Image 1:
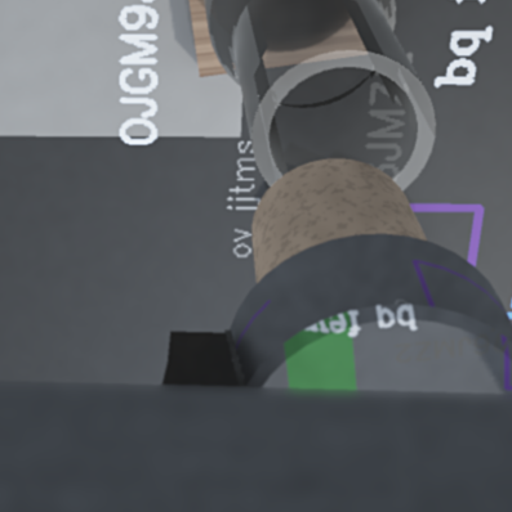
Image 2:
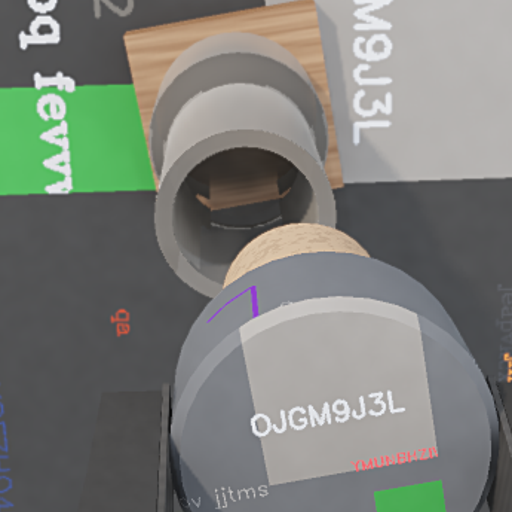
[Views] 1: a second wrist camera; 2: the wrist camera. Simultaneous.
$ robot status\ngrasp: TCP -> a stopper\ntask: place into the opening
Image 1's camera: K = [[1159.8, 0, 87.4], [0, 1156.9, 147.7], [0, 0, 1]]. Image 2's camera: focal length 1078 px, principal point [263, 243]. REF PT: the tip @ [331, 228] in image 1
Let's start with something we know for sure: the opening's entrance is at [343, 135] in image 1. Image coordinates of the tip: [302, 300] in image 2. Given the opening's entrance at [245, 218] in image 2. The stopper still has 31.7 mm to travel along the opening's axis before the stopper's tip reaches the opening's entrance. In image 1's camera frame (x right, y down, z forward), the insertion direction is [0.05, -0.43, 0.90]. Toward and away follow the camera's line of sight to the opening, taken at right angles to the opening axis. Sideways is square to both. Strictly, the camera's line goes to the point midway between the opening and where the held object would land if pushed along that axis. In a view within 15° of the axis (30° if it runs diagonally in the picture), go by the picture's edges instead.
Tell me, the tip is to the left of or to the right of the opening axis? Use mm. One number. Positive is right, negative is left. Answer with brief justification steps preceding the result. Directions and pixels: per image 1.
Tip at [331, 228], opening at [343, 135]
Gap along the axis ≈ 31.7 mm
Pushed straight in, it lands at [301, 126]
Its miss has a component of 36.5 px left
Scale that way ≈ 6.64 px/mm
Offset = 36.5 / 6.64 = 5.5 mm
=> -5.5

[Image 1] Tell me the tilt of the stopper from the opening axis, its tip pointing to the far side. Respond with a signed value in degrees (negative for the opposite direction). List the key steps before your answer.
If it were straight, the stopper would be seen about 31° from end-on
It's seen about 32° from end-on
Its rear end leans 32 - 31 = 1° to the far side, so its tip points to the near side
=> -1

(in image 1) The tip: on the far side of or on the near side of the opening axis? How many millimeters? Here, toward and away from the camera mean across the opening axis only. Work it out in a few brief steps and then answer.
Image 1: tip at [331, 228], opening at [343, 135]
Image 2: tip at [302, 300], opening at [245, 218]
Let g be the gap along the axis, d the offset away from image 1's camera, and s the offset to the right in image 1
s ≈ -5.5 mm
In image 1 it looks 10.9 mm out along the axis: 0.45 g + 0.89 d + 0.03 s = 10.9
In image 2 it looks 10.9 mm out along the axis: 0.29 g - 0.92 d + 0.28 s = 10.9
Solving: g = 31.6 mm, d = -3.6 mm
=> Near side, 3.6 mm

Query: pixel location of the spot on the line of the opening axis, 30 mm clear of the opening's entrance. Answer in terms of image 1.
[378, 232]

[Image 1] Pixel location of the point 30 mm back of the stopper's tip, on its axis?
[371, 372]

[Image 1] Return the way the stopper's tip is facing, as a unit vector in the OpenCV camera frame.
[0.05, -0.44, 0.89]

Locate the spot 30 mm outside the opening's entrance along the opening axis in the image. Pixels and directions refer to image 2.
[251, 287]

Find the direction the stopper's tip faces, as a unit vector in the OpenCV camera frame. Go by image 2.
[-0.04, -0.30, 0.95]

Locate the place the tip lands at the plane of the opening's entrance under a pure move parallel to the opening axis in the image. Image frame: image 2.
[287, 226]

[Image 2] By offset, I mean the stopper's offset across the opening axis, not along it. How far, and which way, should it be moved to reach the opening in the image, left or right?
6.2 mm left

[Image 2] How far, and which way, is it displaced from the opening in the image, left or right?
6.2 mm right
